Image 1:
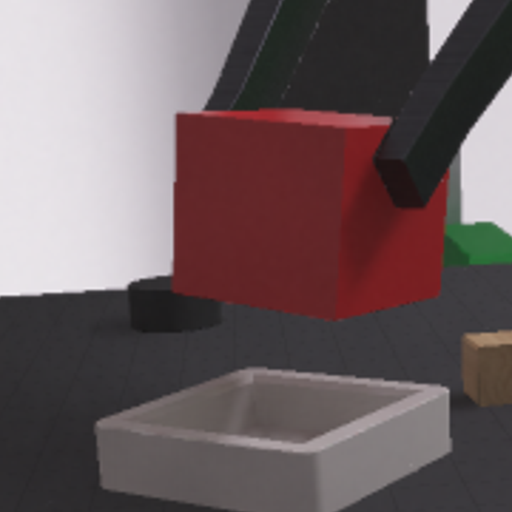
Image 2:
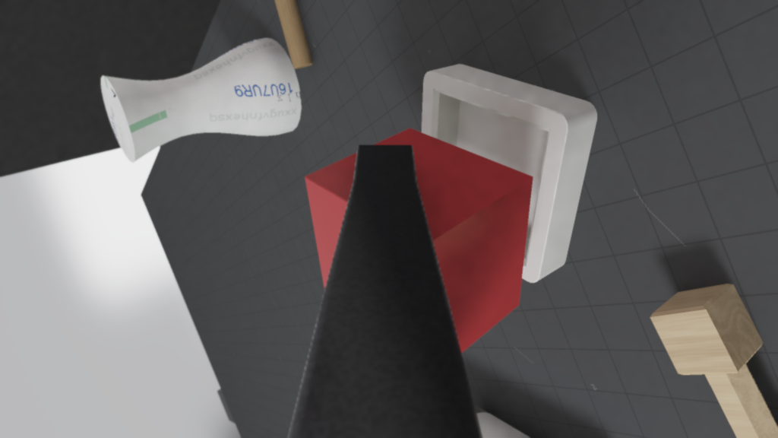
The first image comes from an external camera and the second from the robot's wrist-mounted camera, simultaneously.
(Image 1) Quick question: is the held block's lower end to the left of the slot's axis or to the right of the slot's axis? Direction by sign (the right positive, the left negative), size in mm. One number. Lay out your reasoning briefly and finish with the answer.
Leading end at (308, 295), slot at (274, 405)
Gap along the axis ≈ 27.8 mm
Pushed straight in, it lands at (313, 390)
Its miss has a component of 39.6 px to the right
Scale that way ≈ 3.5 px/mm
Offset = 39.6 / 3.5 = 11.3 mm
Final answer: 11.3

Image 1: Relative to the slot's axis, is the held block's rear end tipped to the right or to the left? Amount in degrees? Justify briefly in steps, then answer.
Leading end at (308, 295)
30 mm back along its center line: (313, 187)
If it were straight, that would be at (302, 187)
The difference has a component of 11.2 px to the right
At about 3.6 px/mm, that's 11.2 / 3.6 = 3.1 mm
Its rear end leans asin(3.1 / 30) = 6° that way, so its leading end points to the left
Final answer: right, 6°

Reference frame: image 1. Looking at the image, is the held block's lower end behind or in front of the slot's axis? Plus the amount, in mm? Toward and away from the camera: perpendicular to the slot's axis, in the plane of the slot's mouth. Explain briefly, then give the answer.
Image 1: leading end at (308, 295), slot at (274, 405)
Image 2: leading end at (464, 215), slot at (478, 175)
Let g be the gap along the axis, d the offset away from image 1's camera, and s the offset to the right in image 1
s ≈ 11.3 mm
In image 1 it looks 30.6 mm out along the axis: 0.97 g + 0.24 d = 30.6
In image 2 it looks 10.3 mm out along the axis: 0.73 g - 0.68 d + 0.02 s = 10.3
Solving: g = 27.8 mm, d = 15.1 mm
Final answer: behind, 15.1 mm
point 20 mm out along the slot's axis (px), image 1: (270, 335)
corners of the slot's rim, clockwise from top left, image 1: (131, 419), (253, 375), (413, 391), (300, 441)
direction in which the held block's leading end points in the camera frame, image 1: [-0.04, 0.95, 0.32]
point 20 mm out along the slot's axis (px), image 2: (444, 189)
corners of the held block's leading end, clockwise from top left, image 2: (410, 127), (533, 176), (519, 304), (415, 243)
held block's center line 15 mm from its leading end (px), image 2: (437, 232)
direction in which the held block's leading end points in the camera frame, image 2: [0.74, -0.42, 0.52]
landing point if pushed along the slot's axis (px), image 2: (513, 193)

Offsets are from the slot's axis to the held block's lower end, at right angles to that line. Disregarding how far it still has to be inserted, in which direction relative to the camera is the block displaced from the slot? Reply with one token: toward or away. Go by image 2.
toward

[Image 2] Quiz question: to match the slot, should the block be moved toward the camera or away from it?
Away from it
